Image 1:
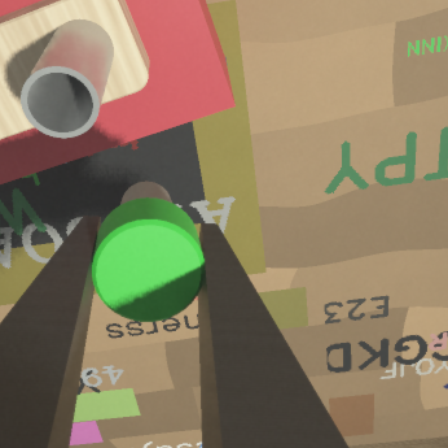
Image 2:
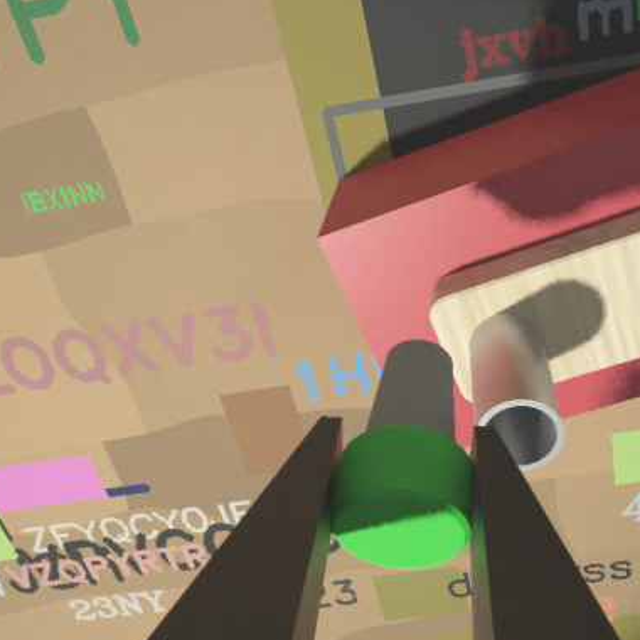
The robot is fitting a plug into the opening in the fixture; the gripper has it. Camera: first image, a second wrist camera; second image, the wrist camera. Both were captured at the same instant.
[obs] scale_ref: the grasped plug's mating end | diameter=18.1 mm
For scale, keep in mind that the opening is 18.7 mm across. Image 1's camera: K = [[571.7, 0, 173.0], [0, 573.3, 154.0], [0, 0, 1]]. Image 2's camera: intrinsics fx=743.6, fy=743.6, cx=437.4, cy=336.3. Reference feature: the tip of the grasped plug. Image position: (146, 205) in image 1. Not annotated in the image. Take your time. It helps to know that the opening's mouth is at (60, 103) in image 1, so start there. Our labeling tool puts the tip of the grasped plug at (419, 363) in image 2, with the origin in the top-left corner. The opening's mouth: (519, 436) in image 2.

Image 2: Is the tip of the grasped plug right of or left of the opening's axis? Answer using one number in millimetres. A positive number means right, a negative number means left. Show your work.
Leading end at (419, 363), opening at (519, 436)
Gap along the axis ≈ 10.5 mm
Pushed straight in, it lands at (420, 339)
Its miss has a component of 92.7 px left
Scale that way ≈ 4.17 px/mm
Offset = 92.7 / 4.17 = 22.2 mm
Final answer: -22.2

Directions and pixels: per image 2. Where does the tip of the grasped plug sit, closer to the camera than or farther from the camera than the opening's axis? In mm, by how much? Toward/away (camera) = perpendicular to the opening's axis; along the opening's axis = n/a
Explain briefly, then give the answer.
Image 2: leading end at (419, 363), opening at (519, 436)
Image 1: leading end at (146, 205), opening at (60, 103)
Let g be the gap along the axis, d the offset away from image 2's camera, and s the offset to the right in image 2
s ≈ -22.3 mm
In image 2 it looks -18.6 mm out along the axis: 0.61 g + 0.79 d + 0.08 s = -18.6
In image 1 it looks 17.6 mm out along the axis: 0.45 g - 0.77 d + 0.45 s = 17.6
Solving: g = 10.8 mm, d = -29.6 mm
Final answer: closer, 29.6 mm

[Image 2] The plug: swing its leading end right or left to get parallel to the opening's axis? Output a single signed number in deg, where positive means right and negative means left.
-5

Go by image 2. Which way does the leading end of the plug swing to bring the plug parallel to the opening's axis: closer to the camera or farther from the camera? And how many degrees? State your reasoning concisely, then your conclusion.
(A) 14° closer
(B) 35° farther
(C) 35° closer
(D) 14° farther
If it were straight, the plug would be seen about 32° from end-on
It's seen about 46° from end-on
Its tail end leans 46 - 32 = 14° farther from the camera, so its leading end points closer to the camera
Final answer: D

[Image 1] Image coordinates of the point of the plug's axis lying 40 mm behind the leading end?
(148, 268)

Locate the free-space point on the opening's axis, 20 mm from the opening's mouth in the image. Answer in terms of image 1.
(46, 136)

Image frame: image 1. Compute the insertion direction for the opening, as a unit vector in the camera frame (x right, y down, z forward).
[0.00, -0.50, 0.87]

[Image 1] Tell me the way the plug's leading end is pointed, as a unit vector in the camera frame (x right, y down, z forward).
[-0.06, -0.27, 0.96]

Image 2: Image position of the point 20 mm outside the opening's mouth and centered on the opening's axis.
(527, 490)

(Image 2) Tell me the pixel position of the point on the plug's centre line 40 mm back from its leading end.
(400, 522)

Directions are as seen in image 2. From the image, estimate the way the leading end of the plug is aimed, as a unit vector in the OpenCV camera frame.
[0.07, -0.69, 0.72]

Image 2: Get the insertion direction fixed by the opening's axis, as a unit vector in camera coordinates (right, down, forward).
[0.00, -0.50, 0.87]

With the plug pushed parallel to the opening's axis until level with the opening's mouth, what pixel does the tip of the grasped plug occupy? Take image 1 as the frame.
(147, 185)

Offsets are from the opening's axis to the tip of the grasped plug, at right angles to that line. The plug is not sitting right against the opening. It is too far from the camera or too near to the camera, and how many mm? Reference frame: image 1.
Too far from the camera, by 21.0 mm.

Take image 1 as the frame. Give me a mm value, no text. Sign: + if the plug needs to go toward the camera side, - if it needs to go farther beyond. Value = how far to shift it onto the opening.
21.0

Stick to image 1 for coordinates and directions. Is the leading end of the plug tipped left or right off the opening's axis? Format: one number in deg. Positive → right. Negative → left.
0
